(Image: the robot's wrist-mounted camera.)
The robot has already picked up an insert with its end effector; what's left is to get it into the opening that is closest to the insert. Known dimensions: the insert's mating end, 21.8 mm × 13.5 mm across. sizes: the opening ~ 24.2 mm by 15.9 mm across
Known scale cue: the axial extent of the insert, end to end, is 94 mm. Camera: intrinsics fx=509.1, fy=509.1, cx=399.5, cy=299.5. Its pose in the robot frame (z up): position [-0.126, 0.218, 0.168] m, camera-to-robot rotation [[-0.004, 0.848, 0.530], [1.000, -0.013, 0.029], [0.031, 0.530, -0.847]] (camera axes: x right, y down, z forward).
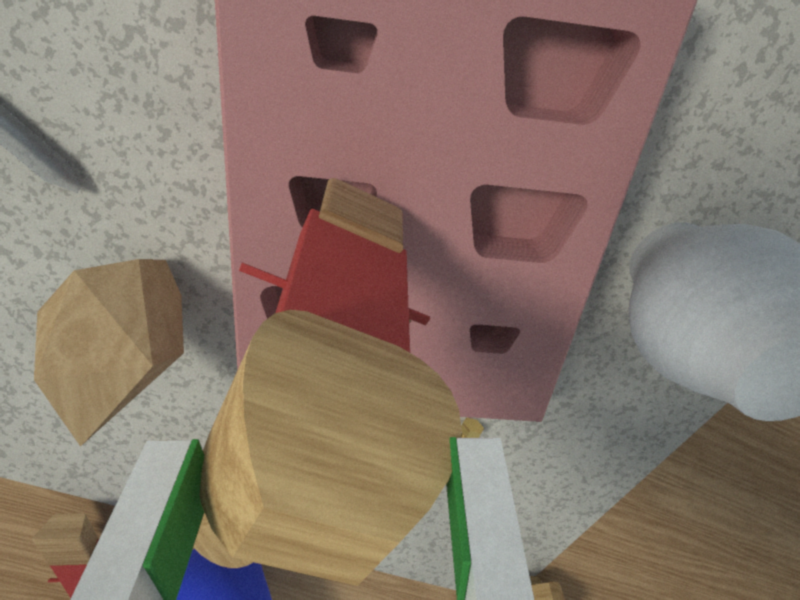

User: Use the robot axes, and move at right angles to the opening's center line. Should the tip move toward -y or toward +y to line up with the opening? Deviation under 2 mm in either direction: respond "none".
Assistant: -y
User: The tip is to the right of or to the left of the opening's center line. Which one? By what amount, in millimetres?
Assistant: Right, 7.2 mm
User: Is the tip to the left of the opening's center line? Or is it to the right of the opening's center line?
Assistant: Right
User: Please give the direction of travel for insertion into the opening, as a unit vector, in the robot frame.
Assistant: [0.00, 0.00, -1.00]
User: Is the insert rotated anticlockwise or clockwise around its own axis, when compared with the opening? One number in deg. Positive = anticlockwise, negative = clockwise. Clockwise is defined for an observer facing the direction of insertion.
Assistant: -20.3
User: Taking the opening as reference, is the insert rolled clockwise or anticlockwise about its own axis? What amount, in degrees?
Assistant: Clockwise, 20.3°
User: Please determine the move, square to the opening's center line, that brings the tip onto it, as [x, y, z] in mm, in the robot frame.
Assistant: [-0.7, -7.2, 0.0]
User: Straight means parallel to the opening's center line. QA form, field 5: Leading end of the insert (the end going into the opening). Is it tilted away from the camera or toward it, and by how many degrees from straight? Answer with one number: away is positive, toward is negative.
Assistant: -4.4°
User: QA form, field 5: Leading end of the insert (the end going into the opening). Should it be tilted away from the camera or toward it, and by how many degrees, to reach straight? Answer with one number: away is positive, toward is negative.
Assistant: 4.4°
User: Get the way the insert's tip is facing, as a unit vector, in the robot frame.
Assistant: [-0.07, 0.02, -1.00]
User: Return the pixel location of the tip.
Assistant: (357, 212)
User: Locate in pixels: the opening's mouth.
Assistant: (332, 207)
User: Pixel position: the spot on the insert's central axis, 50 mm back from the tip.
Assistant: (343, 327)
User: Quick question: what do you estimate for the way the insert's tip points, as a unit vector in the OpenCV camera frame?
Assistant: [-0.01, -0.59, 0.81]
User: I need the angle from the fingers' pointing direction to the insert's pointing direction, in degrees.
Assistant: 0.0°
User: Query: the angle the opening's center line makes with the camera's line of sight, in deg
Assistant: 22.4°
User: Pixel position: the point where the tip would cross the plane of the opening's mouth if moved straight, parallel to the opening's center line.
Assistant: (358, 209)
